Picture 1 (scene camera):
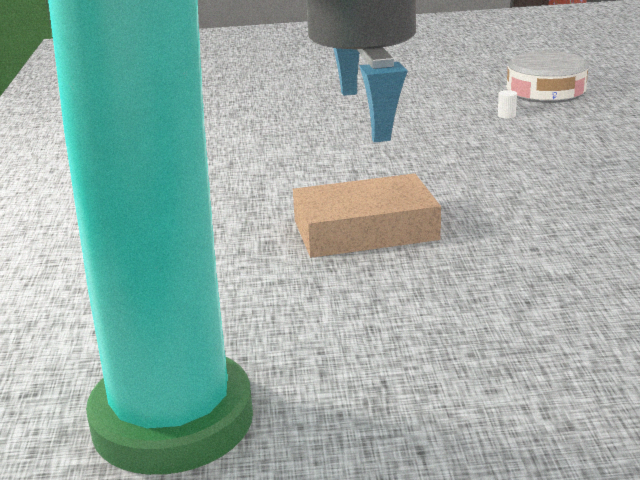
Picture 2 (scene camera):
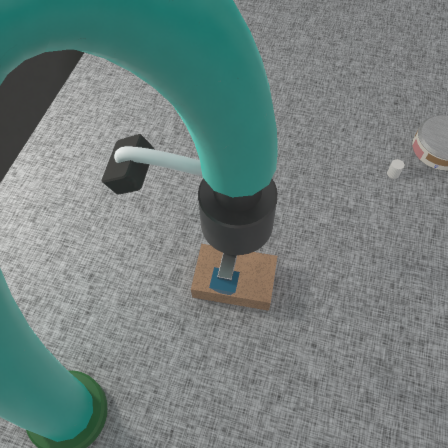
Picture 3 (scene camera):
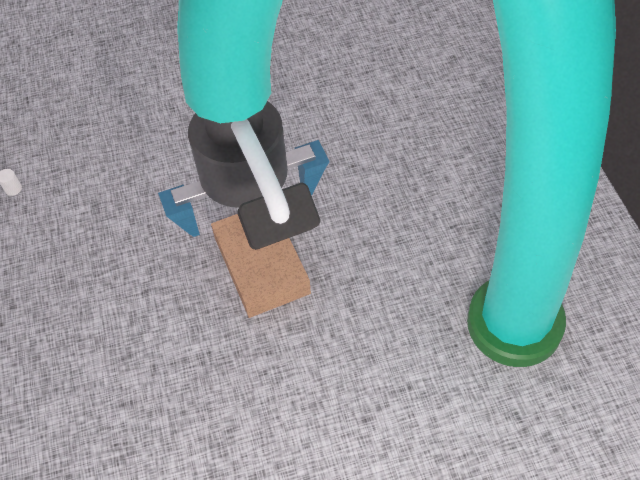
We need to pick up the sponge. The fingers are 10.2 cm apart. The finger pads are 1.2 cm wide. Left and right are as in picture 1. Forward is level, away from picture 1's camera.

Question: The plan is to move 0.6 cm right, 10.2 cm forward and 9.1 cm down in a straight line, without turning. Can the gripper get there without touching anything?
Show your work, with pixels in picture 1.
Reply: Path of the gripper's tip: (364, 115) to (368, 174)
Height above the table: 9.4 cm to 0.3 cm
After 10.0 cm, a finger hits the sponge at (387, 183).
Answer: No.
